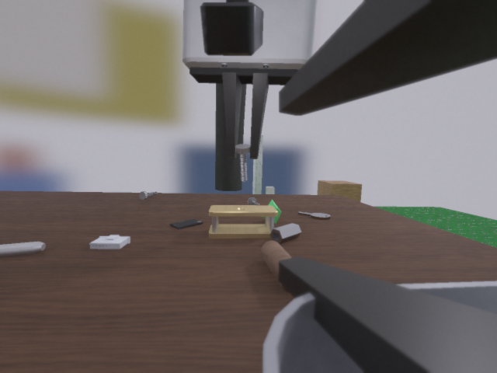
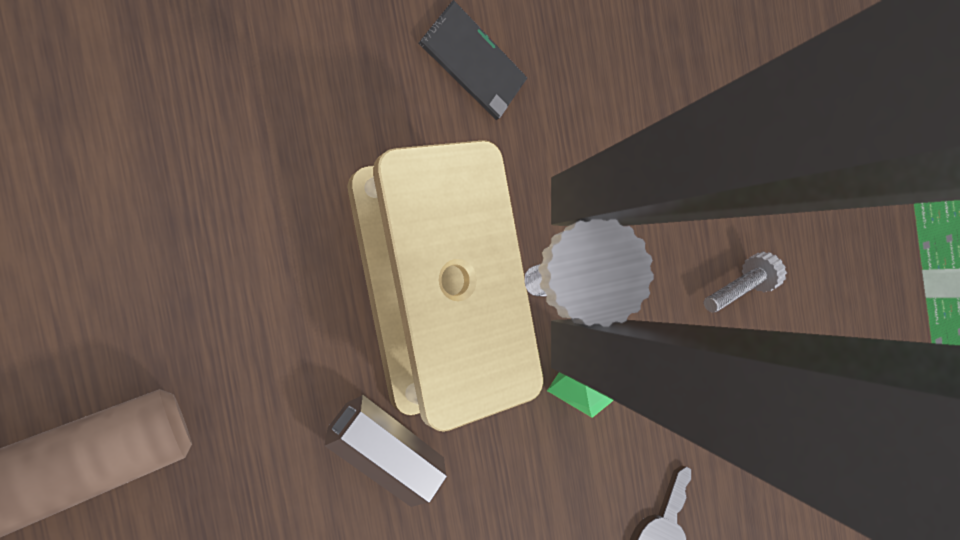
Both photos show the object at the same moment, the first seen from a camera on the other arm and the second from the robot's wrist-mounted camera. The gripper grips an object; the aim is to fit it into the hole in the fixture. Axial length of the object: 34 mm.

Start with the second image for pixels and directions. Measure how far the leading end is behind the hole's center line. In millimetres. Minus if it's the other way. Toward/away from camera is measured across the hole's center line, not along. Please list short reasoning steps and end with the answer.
The second image: leading end at (538, 280), hole at (458, 280)
The first image: leading end at (244, 180), hole at (242, 208)
Let g be the gap along the axis, d the offset away from the second image's camera, and s the offset downward in the second image
s ≈ 1.0 mm
In the second image it looks 15.4 mm out along the axis: 0.45 g + 0.89 d - 0.01 s = 15.4
In the first image it looks 27.5 mm out along the axis: 0.98 g + 0.21 d - 0.02 s = 27.5
Solving: g = 27.3 mm, d = 3.5 mm
Final answer: 3.5
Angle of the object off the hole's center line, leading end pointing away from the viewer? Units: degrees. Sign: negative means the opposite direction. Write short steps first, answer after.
Leading end at (538, 280)
30 mm back along its center line: (590, 273)
If it were straight, that would be at (657, 275)
The difference has a component of 57.3 px toward the viewer
At about 5.33 px/mm, that's 57.3 / 5.33 = 10.8 mm
Its tail end leans asin(10.8 / 30) = 21° that way, so its leading end points away from the viewer
Final answer: 21
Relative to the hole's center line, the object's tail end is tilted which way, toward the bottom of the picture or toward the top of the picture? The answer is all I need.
up
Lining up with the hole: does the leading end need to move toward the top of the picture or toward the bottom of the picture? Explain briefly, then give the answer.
Leading end at (538, 280), hole at (458, 280)
Gap along the axis ≈ 27.4 mm
Pushed straight in, it lands at (472, 283)
Its miss has a component of 4.4 px toward the bottom of the picture
Scale that way ≈ 4.3 px/mm
Offset = 4.4 / 4.3 = 1.0 mm
Final answer: up
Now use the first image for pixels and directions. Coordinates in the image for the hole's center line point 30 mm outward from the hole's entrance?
(242, 178)
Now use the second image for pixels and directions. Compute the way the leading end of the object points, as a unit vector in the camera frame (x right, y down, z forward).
[-0.13, 0.05, 0.99]
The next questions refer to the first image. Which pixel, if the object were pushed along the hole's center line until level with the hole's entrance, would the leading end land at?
(243, 208)
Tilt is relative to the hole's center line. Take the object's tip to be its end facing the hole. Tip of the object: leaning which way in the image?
Right
